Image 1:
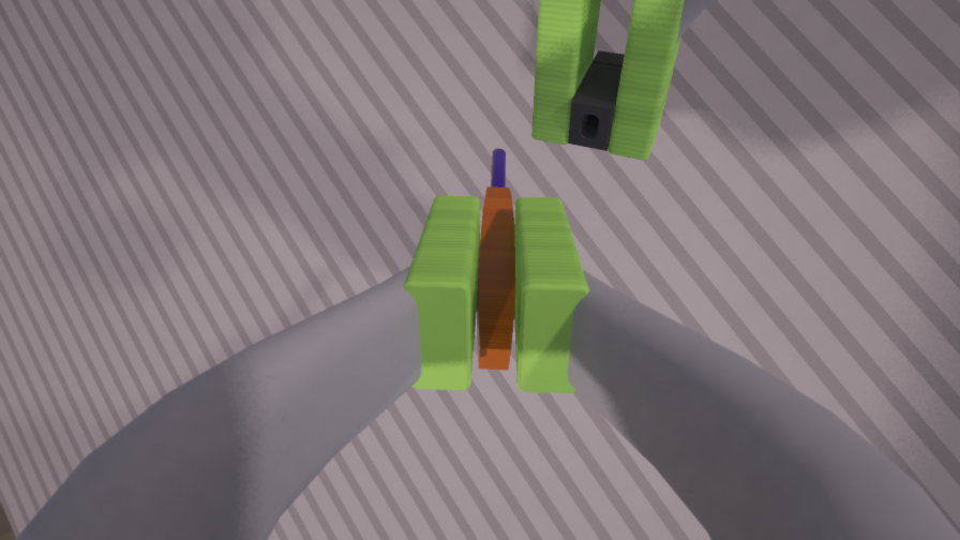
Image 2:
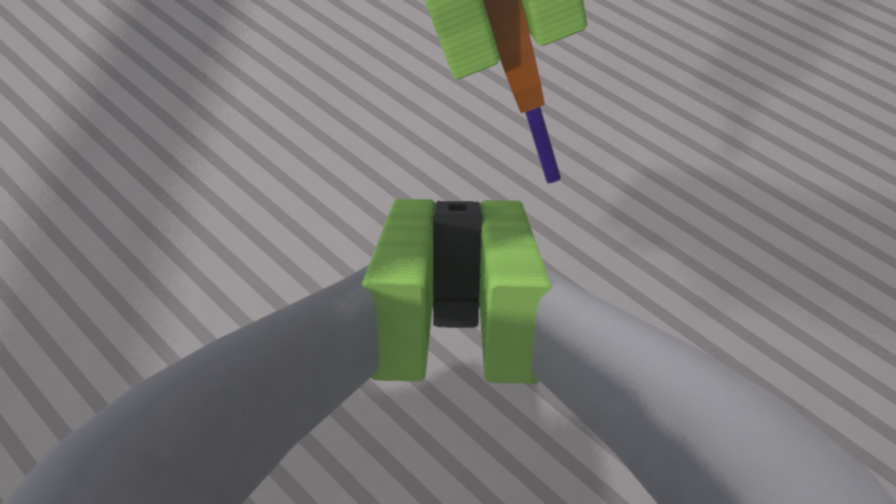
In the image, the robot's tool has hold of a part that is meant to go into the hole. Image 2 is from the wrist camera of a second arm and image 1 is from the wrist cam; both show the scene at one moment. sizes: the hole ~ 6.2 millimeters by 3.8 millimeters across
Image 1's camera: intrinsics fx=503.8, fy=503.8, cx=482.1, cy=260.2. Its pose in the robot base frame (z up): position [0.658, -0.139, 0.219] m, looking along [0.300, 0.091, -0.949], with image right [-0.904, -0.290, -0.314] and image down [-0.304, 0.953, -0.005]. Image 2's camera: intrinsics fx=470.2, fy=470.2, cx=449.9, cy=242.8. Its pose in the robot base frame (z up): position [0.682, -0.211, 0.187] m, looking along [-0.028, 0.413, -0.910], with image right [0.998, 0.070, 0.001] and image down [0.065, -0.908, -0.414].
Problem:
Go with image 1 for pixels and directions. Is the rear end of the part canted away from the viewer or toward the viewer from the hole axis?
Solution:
toward

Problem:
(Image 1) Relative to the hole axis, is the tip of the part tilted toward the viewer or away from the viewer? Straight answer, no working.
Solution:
away

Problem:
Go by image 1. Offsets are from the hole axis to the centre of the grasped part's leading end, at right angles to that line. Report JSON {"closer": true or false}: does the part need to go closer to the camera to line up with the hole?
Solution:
{"closer": true}

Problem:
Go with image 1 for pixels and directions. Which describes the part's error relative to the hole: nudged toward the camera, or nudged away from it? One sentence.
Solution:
It's nudged away from the camera.

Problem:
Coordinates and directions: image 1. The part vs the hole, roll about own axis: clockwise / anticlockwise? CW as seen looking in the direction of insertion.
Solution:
clockwise

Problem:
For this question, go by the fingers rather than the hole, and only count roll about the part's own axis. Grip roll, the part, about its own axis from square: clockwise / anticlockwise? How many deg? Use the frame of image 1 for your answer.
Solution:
clockwise, 3°

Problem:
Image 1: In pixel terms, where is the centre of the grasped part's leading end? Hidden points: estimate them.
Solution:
[498, 157]

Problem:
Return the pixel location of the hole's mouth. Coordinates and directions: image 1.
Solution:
[589, 126]

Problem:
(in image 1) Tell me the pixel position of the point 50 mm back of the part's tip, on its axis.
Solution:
[495, 309]

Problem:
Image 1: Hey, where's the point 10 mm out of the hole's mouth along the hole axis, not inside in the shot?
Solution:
[577, 152]

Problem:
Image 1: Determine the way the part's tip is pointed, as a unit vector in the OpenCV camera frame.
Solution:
[0.03, -0.70, 0.71]

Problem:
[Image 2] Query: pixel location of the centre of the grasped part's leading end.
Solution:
[553, 178]

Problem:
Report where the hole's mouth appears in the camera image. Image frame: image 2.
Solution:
[457, 207]

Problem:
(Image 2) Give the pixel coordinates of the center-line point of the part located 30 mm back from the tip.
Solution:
[512, 42]

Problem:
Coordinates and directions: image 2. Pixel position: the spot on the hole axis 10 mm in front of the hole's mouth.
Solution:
[458, 158]

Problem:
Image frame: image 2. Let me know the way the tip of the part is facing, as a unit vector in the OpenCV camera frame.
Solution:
[0.35, 0.86, 0.36]

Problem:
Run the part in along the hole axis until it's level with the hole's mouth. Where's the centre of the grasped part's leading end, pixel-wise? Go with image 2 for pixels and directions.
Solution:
[551, 197]

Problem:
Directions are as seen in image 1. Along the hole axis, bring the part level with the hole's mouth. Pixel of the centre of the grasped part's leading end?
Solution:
[504, 148]

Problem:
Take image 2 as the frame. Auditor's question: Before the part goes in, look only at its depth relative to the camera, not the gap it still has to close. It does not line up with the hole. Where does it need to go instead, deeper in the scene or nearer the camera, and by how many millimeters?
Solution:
Nearer the camera, 13 mm
